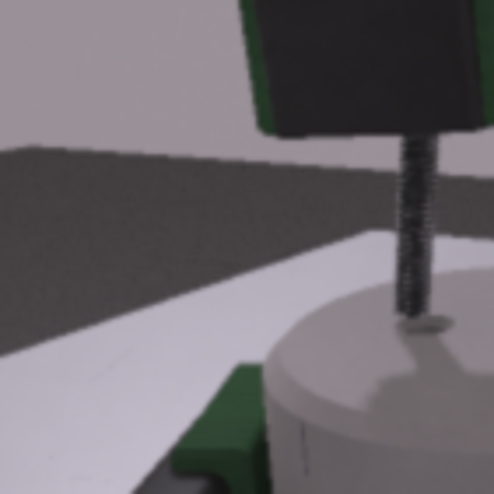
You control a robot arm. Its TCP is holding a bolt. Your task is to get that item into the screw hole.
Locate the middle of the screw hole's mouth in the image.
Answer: (425, 324)

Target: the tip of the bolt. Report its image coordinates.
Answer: (411, 312)

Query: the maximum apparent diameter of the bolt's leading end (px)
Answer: 40

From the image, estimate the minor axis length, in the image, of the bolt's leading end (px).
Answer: 14

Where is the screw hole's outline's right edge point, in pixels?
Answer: (446, 323)

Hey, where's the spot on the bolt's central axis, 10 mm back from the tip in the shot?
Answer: (417, 183)

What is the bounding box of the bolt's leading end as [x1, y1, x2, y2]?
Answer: [391, 305, 431, 319]

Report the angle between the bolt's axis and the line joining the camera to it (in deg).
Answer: 69.7

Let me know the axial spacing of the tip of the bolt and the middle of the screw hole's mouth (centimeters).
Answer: 0.1

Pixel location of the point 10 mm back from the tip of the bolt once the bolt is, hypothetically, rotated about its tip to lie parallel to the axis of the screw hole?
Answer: (403, 182)

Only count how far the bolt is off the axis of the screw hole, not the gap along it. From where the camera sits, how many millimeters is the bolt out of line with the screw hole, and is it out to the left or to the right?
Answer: 1 mm, to the left

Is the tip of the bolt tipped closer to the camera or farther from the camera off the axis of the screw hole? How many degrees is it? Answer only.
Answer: 1.7 degrees farther

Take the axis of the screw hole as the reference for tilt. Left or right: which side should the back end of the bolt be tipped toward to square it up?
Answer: Left

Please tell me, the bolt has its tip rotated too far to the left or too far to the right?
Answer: Too far to the left.
